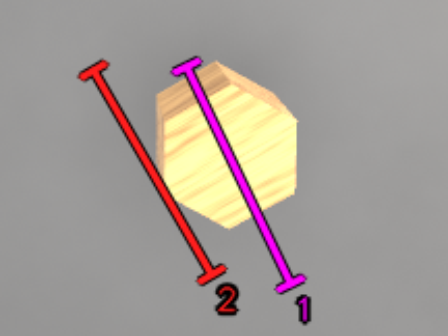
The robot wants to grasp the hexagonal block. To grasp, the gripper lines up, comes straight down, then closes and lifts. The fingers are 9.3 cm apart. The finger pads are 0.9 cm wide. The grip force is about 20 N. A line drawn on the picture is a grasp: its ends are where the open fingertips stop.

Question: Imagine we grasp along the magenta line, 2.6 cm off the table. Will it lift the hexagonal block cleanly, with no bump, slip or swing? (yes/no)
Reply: yes
